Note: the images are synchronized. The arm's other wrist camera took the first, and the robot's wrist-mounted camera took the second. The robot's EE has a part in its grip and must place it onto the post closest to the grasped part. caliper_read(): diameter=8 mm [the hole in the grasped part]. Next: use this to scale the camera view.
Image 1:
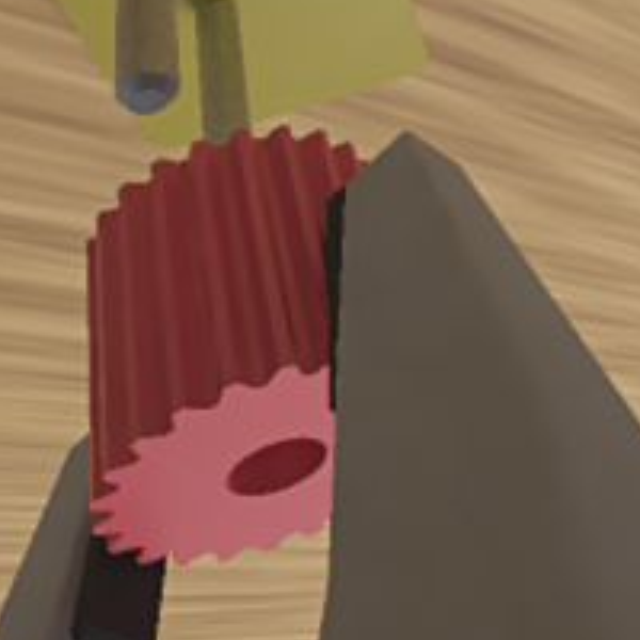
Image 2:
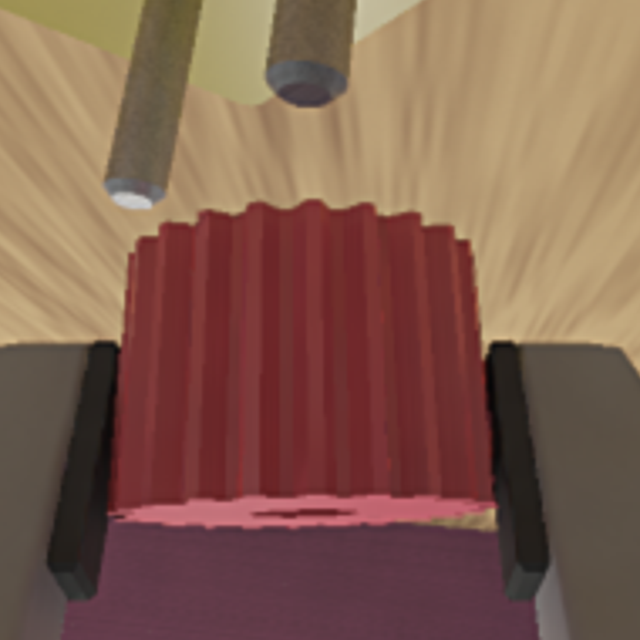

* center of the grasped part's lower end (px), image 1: [237, 226]
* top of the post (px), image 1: [147, 102]
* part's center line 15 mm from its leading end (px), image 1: [267, 409]
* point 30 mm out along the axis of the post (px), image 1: [153, 492]
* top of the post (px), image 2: [304, 95]
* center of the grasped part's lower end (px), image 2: [302, 263]
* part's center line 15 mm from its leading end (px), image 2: [304, 457]
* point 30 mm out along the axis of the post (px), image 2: [252, 514]
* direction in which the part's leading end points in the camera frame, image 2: [-0.02, -0.90, 0.44]
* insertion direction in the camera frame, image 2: [0.10, -0.89, 0.44]
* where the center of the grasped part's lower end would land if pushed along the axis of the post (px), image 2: [315, 149]
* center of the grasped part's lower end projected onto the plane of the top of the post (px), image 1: [227, 122]
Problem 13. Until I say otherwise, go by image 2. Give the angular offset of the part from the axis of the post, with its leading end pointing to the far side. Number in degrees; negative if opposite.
1
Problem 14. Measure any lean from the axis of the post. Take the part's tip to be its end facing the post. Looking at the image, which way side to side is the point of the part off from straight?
Left
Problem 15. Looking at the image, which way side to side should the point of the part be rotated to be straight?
Right
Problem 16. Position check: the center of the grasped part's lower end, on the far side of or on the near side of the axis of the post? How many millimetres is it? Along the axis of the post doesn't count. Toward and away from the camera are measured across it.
far side, 9.5 mm
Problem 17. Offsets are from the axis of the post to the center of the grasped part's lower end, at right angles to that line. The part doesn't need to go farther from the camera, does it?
No, it doesn't.
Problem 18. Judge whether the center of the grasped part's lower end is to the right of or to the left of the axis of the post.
right
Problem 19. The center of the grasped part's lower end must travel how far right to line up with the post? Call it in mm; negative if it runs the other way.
-1.4
